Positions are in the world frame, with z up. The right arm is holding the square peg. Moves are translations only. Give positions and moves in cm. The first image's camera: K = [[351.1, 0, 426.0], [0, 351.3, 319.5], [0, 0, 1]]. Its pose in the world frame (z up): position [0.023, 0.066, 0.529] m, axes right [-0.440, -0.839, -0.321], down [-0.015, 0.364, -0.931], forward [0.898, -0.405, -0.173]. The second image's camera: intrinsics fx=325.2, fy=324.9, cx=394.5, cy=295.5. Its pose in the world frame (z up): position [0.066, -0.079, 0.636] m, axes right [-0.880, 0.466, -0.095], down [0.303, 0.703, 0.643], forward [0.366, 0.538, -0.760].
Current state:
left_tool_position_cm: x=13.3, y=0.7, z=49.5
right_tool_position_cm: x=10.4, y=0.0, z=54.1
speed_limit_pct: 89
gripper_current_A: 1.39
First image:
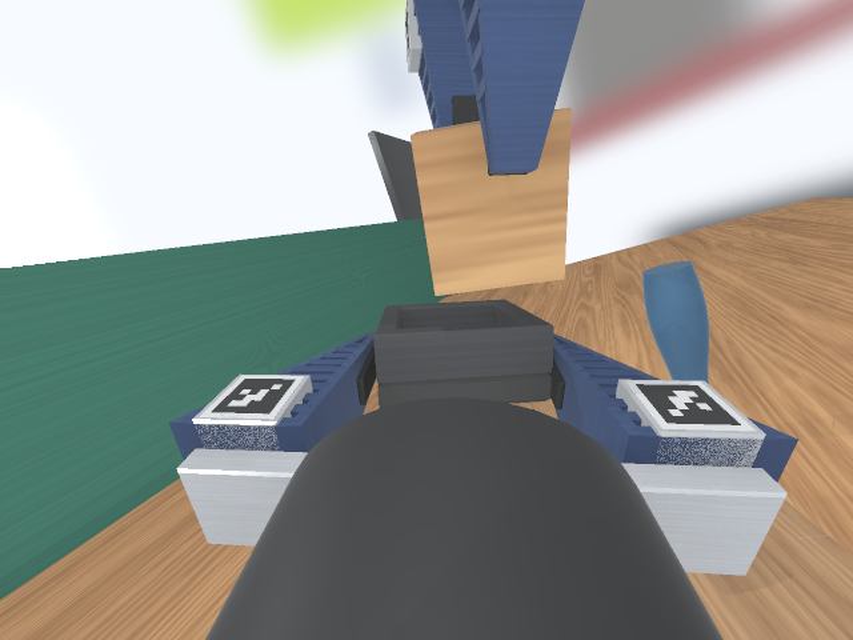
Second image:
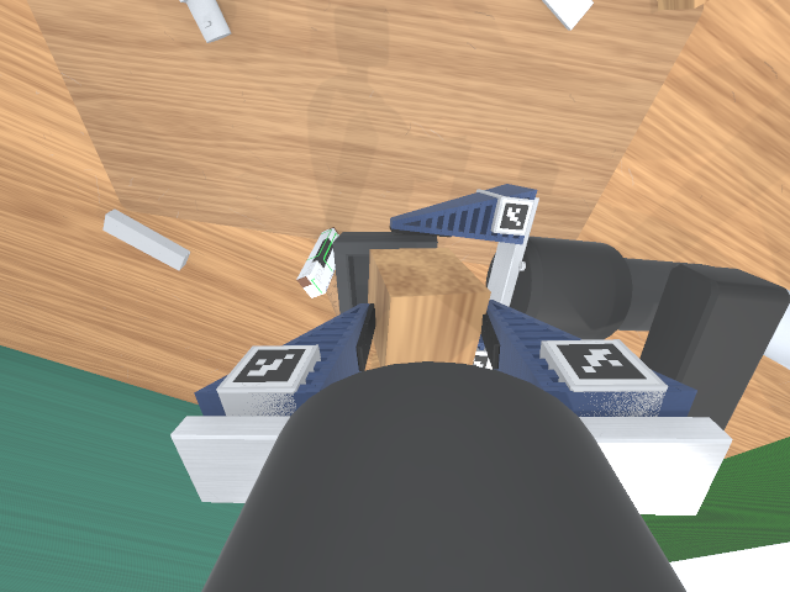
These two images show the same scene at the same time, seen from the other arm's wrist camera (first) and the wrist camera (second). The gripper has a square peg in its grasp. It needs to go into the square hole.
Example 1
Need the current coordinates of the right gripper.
x=10.4, y=0.0, z=54.1
